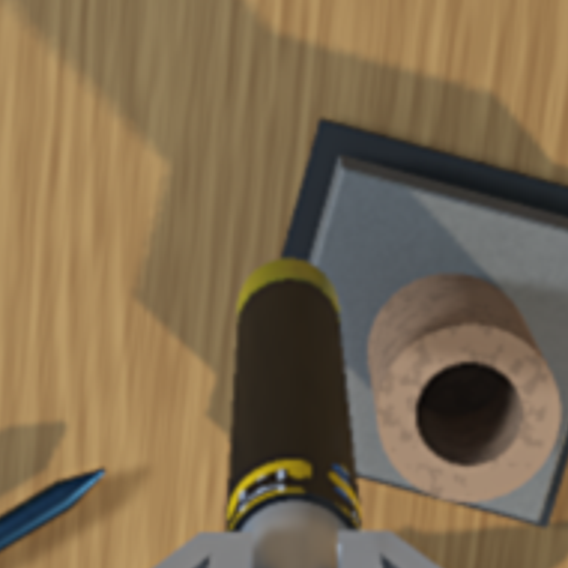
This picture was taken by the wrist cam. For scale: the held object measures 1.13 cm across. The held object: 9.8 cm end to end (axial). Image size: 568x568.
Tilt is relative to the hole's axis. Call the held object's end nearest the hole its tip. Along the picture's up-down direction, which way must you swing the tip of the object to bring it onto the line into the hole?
Downward
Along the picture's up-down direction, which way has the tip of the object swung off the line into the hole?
Upward
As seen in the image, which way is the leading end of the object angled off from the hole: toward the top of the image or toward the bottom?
top
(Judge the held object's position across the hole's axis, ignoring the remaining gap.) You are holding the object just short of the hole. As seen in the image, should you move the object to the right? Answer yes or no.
Yes
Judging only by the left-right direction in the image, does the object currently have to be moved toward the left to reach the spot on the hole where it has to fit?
No
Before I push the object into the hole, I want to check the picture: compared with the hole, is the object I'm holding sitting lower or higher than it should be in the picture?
higher
